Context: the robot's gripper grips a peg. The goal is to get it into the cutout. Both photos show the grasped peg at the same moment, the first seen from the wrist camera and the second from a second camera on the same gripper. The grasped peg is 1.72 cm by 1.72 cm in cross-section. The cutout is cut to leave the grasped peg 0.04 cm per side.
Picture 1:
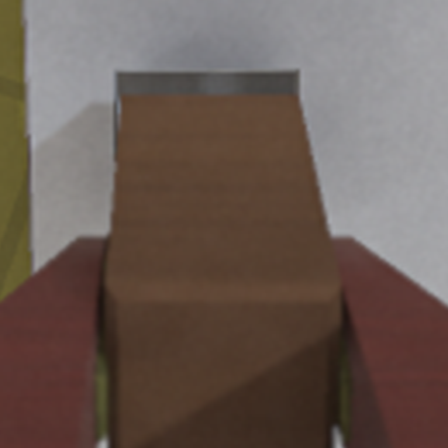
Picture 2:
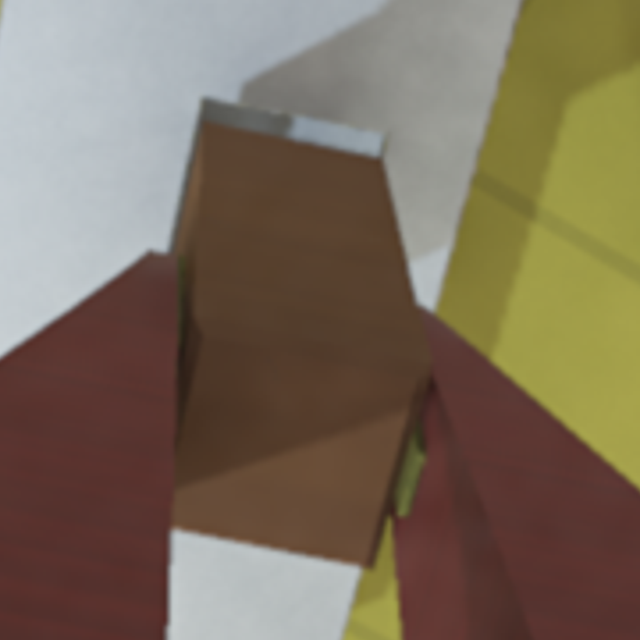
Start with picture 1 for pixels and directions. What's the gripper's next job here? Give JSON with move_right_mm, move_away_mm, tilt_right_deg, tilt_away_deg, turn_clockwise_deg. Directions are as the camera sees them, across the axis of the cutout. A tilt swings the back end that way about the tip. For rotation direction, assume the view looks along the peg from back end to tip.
{"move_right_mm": -0.2, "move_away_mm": 0.0, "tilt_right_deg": 0, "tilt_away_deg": 0, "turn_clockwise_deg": 0}
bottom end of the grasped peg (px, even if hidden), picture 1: (209, 173)
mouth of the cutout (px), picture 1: (205, 156)
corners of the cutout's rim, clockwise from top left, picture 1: (116, 72), (297, 72), (292, 238), (118, 238)
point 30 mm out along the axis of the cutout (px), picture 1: (212, 282)
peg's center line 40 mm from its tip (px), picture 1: (220, 363)
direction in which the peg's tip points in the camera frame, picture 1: [0.04, -0.32, 0.95]
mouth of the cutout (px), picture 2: (274, 202)
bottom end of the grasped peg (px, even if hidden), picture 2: (272, 219)
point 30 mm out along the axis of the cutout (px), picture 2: (282, 334)
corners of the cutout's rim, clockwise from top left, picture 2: (203, 98), (386, 136), (342, 303), (165, 267)
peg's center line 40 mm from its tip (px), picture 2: (284, 419)
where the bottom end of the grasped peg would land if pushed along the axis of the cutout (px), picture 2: (271, 202)
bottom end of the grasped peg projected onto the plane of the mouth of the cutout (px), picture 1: (208, 157)
